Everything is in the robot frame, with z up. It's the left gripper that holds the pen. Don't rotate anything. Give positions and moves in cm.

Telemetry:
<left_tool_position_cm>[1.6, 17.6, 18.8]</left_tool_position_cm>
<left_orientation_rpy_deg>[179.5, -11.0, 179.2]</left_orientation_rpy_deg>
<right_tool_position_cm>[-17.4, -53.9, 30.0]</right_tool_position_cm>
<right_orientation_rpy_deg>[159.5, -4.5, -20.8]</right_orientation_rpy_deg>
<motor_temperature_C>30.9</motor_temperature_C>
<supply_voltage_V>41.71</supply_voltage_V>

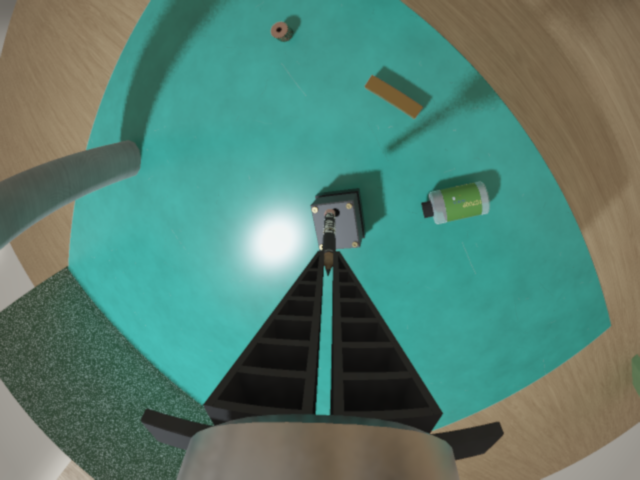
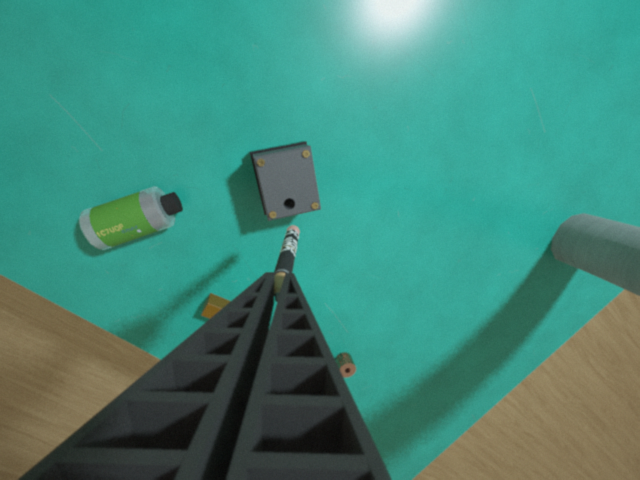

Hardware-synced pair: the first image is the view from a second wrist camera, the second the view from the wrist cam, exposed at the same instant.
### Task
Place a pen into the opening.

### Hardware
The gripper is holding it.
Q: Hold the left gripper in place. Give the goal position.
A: [1.6, 17.6, 18.8]
